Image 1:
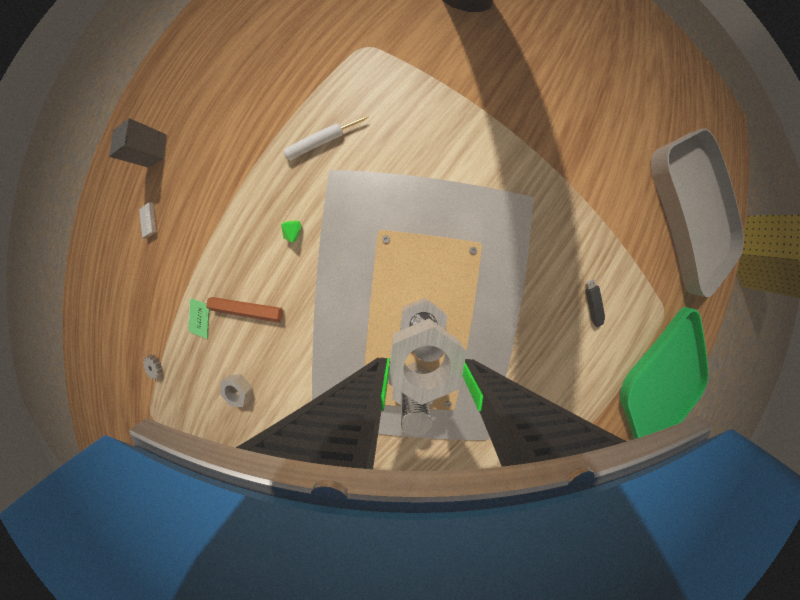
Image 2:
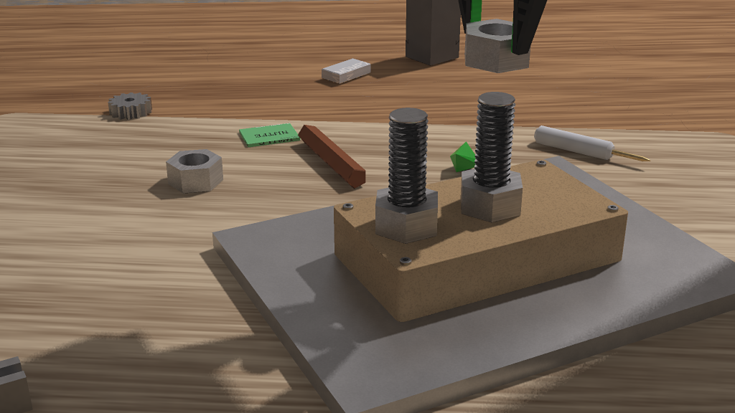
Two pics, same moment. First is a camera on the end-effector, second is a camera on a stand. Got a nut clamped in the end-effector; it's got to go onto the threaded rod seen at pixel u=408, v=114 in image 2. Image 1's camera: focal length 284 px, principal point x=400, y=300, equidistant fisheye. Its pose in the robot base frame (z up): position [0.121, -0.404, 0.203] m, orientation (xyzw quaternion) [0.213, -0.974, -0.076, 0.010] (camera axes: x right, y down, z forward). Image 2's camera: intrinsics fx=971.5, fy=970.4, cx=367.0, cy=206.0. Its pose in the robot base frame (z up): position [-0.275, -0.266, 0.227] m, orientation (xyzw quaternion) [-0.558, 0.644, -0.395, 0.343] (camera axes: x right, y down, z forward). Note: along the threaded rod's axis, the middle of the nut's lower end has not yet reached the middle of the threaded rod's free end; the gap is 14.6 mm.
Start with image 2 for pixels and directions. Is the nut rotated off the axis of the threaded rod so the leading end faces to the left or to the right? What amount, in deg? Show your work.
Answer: Leading end at x=496, y=61
10 mm back along its center line: x=497, y=37
If it were straight, that would be at x=497, y=37
The difference has a component of 0.3 px to the right
At about 2.47 px/mm, that's 0.3 / 2.47 = 0.1 mm
Its tail end leans asin(0.1 / 10) = 1° that way, so its leading end points to the left
=> 1° left

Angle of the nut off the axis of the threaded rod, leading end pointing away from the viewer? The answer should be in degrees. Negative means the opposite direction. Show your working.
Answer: If it were straight, the nut would be seen about 72° from end-on
It's seen about 71° from end-on
Its tail end leans 72 - 71 = 1° toward the viewer, so its leading end points away from the viewer
=> 1

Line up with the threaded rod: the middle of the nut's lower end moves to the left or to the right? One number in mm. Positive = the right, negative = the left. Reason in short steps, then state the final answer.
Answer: Leading end at x=496, y=61, threaded rod at x=408, y=114
Gap along the axis ≈ 14.6 mm
Pushed straight on, it lands at x=494, y=94
Its miss has a component of 84.5 px to the right
Scale that way ≈ 2.45 px/mm
Offset = 84.5 / 2.45 = 34.5 mm
=> -34.5

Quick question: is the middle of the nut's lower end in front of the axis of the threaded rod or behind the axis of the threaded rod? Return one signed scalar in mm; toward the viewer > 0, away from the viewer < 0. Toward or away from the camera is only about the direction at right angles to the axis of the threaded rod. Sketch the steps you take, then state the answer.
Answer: Image 2: leading end at x=496, y=61, threaded rod at x=408, y=114
Image 1: leading end at x=423, y=354, threaded rod at x=416, y=424
Let g be the gap along the axis, d the offset away from image 2's camera, and s the offset to the right in image 2
s ≈ 34.5 mm
In image 2 it looks 22.3 mm out along the axis: 0.93 g + 0.37 d - 0.02 s = 22.3
In image 1 it looks -27.0 mm out along the axis: 0.56 g - 0.56 d - 0.61 s = -27.0
Solving: g = 14.7 mm, d = 25.3 mm
=> -25.3

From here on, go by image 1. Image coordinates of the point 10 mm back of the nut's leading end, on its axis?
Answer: x=426, y=364

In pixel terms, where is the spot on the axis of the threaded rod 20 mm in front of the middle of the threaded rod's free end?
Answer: x=418, y=449

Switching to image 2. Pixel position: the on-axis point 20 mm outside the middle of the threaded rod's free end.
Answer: x=409, y=66

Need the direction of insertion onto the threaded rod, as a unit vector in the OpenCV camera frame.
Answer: [0.00, 0.89, 0.45]

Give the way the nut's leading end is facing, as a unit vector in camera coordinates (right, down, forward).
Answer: [-0.01, 0.88, 0.47]

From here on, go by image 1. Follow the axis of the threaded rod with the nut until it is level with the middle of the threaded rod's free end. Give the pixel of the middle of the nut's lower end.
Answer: x=421, y=343

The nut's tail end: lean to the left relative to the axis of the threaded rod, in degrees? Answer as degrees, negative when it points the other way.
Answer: -1

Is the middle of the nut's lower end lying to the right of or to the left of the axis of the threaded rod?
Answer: right
